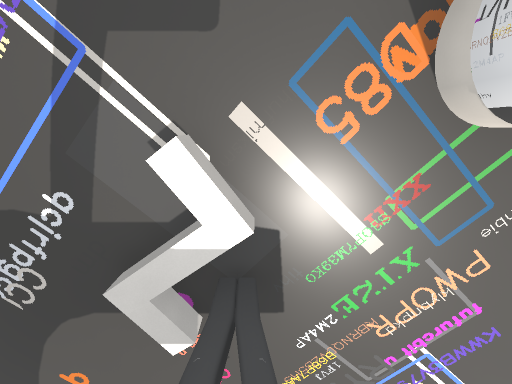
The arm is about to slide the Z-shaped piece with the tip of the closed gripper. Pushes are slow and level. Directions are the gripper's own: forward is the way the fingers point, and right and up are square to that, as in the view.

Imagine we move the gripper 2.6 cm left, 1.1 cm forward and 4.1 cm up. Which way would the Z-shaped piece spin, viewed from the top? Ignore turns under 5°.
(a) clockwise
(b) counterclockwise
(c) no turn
b
